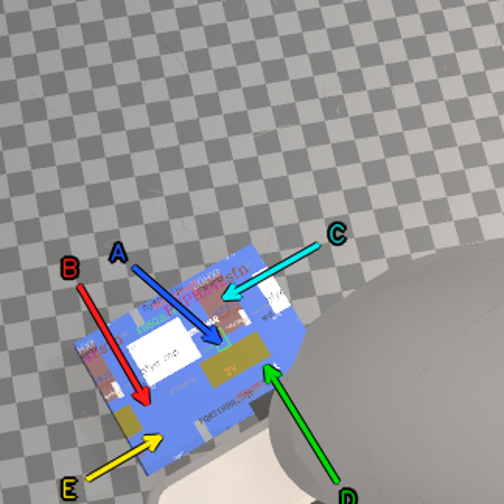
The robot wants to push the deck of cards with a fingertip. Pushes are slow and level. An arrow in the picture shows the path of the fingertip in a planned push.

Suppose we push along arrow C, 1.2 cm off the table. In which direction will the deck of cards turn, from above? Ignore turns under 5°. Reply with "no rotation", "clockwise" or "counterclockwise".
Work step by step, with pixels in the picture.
The push goes from (317, 245) to (225, 297).
In the picture, it goes mostly left.
The center of mass is at (200, 358).
The push's line passes above the center of mass.
Pushing left, above the center of mass, turns it counterclockwise.
Answer: counterclockwise
